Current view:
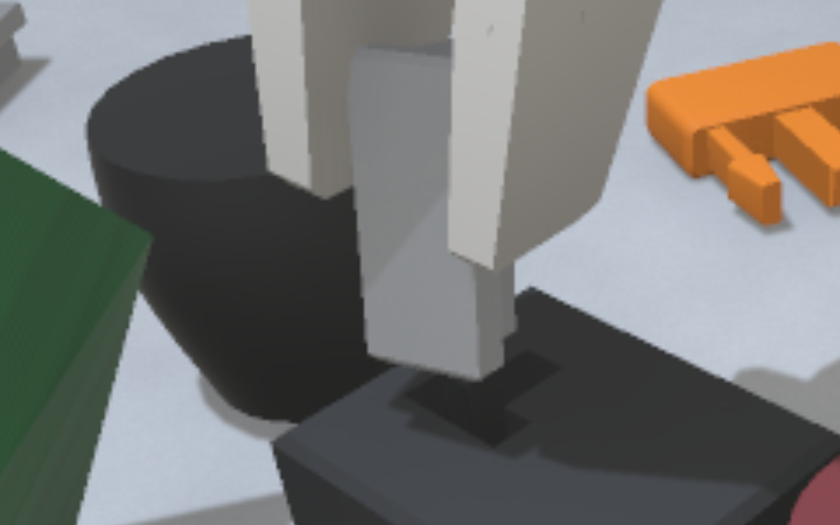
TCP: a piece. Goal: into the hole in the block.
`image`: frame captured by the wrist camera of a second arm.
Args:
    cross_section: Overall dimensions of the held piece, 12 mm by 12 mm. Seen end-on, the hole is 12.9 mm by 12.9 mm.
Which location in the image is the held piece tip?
[461, 352]
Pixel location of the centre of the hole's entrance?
[497, 388]
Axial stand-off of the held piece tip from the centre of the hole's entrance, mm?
6.5 mm
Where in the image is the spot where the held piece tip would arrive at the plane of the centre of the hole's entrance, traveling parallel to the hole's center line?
[471, 410]
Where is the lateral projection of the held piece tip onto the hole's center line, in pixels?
[488, 331]
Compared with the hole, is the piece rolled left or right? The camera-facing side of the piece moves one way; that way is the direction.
right
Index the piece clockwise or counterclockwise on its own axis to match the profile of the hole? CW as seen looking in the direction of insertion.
clockwise
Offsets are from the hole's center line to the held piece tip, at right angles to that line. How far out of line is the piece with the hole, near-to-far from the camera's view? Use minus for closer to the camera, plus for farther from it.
-2.8 mm
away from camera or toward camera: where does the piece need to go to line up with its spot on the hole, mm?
away from camera, 2.8 mm
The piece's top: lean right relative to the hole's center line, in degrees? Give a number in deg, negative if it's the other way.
6.4
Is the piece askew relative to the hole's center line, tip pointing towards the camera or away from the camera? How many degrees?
towards, 13.5°
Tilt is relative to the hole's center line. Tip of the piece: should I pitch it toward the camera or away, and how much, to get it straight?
Away, 13.5°
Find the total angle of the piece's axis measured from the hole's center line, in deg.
14.9°
